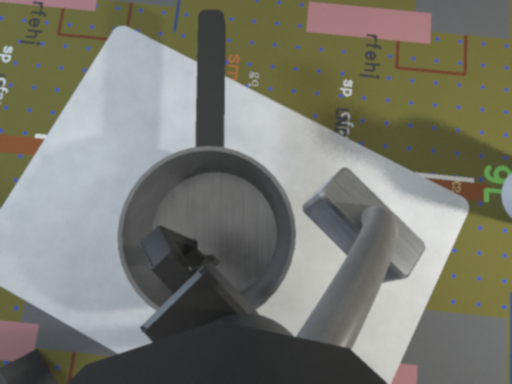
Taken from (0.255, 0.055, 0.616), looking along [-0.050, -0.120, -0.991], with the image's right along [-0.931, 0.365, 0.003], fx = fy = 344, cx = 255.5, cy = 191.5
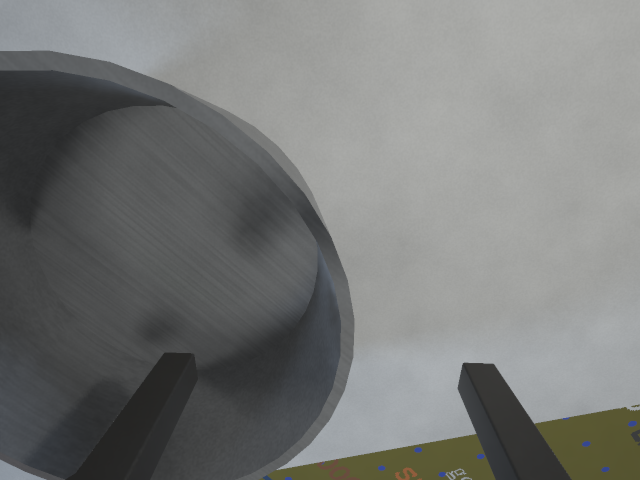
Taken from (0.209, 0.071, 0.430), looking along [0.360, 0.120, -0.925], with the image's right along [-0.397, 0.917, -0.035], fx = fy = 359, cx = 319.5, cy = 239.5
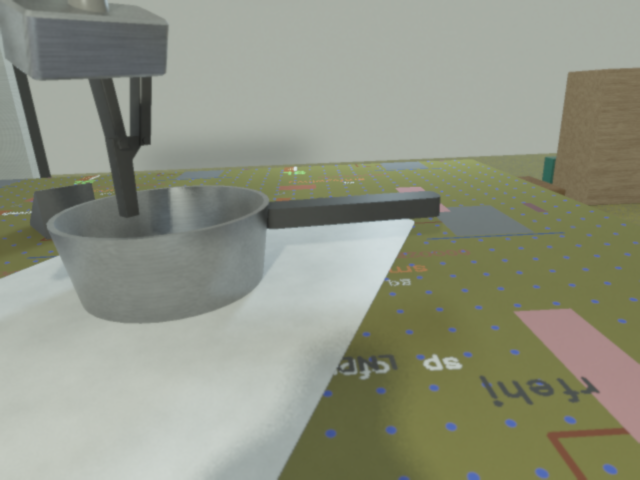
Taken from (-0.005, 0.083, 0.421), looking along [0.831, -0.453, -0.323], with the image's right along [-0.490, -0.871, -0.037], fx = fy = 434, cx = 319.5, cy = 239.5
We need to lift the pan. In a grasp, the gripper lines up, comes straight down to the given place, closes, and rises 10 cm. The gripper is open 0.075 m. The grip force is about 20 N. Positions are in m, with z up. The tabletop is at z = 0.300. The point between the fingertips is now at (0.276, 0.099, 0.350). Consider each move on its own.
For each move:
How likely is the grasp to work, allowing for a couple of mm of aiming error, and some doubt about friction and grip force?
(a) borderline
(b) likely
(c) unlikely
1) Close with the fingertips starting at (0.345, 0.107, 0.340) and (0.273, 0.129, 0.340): c
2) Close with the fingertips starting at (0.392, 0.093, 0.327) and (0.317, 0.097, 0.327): c
